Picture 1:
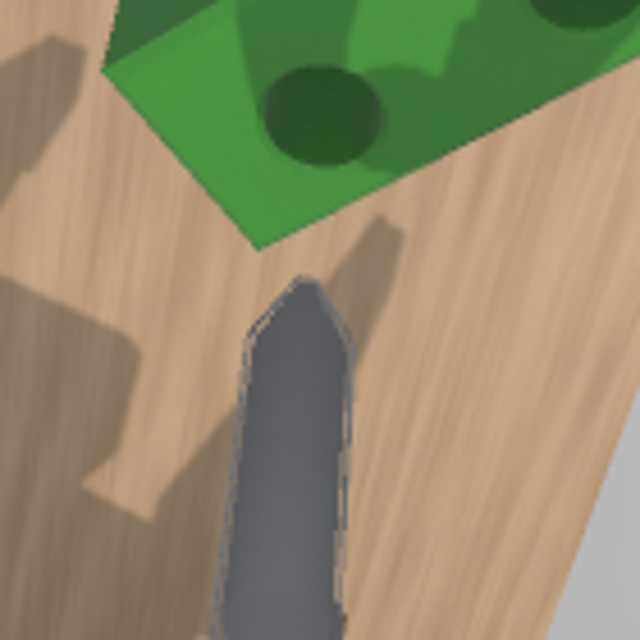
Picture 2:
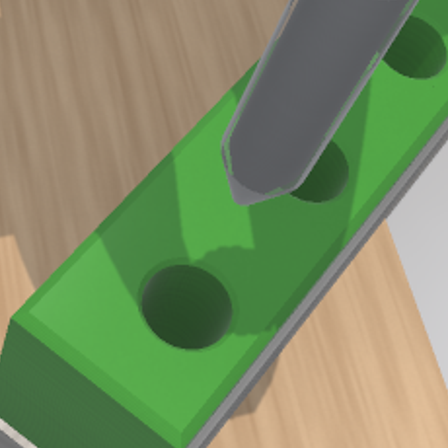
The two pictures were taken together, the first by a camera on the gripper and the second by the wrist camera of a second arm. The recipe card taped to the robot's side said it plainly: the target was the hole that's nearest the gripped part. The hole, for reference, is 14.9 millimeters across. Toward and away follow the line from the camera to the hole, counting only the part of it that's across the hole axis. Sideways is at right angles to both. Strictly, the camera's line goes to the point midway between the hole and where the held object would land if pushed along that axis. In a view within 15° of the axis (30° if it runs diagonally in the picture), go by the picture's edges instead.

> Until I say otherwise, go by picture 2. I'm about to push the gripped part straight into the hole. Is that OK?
Yes. It's lined up and straight, so guide it straight in.
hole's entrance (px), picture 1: (322, 121)
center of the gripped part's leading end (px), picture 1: (305, 284)
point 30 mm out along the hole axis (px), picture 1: (308, 277)
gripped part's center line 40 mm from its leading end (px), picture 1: (281, 558)
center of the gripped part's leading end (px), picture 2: (242, 196)
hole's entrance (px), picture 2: (188, 304)
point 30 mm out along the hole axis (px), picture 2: (240, 212)
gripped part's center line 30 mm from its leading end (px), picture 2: (315, 65)
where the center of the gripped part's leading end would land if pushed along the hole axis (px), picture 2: (185, 298)
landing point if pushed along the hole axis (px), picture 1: (320, 113)
